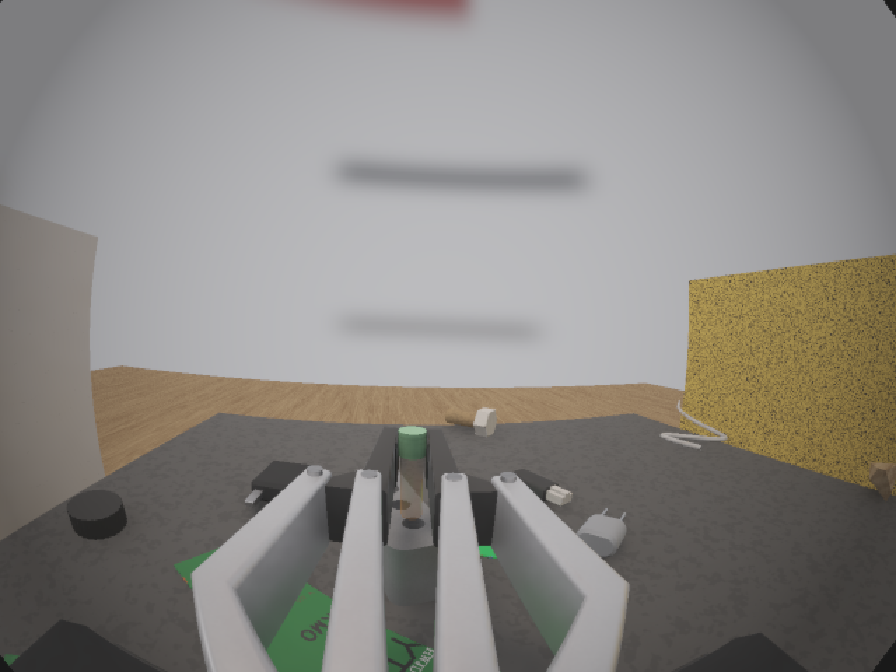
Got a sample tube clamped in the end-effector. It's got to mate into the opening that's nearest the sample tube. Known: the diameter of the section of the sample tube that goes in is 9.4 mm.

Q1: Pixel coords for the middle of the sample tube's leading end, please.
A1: (411, 515)
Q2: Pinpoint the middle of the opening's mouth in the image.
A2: (413, 523)
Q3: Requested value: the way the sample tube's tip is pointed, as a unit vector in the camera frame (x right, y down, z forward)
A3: [-0.04, 1.00, 0.00]
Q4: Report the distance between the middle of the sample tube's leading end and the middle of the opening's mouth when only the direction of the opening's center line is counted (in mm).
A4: 6 mm
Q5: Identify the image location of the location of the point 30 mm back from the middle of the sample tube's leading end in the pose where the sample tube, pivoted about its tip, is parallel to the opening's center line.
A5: (412, 453)
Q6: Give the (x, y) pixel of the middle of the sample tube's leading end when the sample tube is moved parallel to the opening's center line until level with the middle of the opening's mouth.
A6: (411, 526)
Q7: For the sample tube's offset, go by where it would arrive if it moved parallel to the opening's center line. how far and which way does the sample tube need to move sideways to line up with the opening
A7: 1 mm right
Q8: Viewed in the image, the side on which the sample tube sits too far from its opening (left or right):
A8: Left
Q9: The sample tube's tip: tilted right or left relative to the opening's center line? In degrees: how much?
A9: 0°
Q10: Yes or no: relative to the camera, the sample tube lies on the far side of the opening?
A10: No
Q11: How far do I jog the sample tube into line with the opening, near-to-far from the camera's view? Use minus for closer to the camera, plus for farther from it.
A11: +2 mm
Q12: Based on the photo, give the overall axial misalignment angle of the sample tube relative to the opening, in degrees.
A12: 0°
